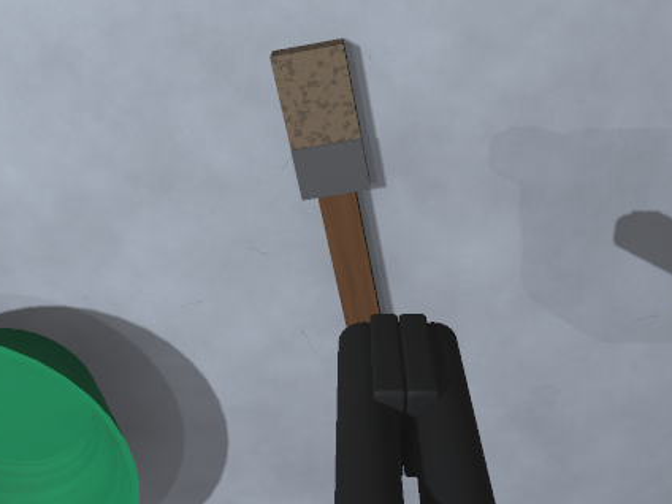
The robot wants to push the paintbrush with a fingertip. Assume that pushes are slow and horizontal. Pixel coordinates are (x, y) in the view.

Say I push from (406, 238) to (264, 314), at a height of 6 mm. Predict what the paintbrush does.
It slides, and turns clockwise by about 35° (seen from above).
